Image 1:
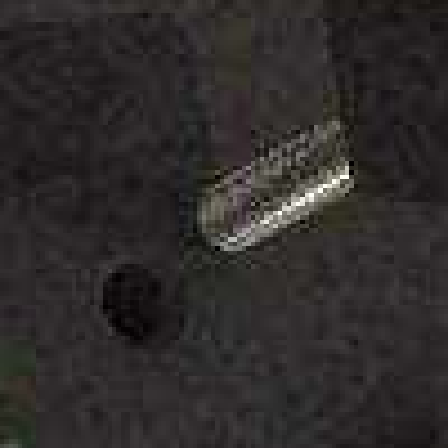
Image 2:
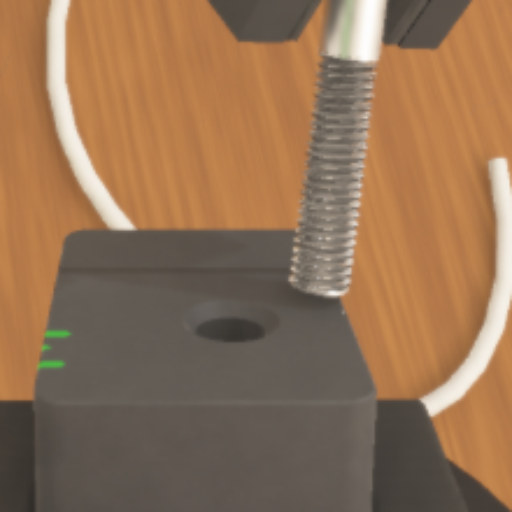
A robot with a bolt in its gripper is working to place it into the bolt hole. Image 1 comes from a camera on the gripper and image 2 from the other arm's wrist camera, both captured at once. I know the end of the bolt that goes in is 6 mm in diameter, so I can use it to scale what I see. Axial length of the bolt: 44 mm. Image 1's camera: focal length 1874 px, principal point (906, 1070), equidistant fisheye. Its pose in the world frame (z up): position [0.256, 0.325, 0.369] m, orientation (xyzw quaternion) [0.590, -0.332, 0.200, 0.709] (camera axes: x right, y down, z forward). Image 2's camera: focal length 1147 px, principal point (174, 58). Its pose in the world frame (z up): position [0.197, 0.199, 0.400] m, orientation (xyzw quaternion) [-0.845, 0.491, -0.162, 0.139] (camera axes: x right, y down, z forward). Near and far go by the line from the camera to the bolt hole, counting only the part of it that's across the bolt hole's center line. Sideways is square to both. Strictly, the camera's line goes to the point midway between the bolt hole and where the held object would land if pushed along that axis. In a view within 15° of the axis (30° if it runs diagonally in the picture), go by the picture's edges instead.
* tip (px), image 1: (222, 221)
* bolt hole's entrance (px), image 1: (144, 299)
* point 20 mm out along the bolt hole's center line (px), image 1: (299, 229)
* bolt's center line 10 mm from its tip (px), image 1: (304, 175)
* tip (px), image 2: (318, 286)
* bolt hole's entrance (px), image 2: (230, 320)
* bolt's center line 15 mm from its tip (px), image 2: (338, 135)
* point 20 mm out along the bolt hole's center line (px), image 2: (235, 111)
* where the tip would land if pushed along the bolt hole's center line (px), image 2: (318, 298)
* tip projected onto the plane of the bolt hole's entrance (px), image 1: (214, 225)
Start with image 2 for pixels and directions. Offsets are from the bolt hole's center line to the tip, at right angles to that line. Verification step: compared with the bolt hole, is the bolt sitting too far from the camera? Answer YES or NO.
YES
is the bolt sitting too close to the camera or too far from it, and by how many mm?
too far from the camera, 6.1 mm
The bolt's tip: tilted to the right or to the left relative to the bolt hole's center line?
left
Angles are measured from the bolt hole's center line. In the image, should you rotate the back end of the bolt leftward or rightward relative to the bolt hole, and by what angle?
Leftward, 5°
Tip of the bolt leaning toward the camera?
Yes
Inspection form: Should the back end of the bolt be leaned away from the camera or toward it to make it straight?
The back end should be leaned 5° toward the camera.
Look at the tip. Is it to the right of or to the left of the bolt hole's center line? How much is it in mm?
8.2 mm right
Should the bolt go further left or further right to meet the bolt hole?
left
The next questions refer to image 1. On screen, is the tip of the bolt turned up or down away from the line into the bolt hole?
down
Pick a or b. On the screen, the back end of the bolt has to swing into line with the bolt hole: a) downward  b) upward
a
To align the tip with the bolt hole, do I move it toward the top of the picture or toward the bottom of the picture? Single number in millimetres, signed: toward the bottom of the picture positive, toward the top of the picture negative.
3.2
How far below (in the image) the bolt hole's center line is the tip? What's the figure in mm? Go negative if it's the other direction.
-3.2
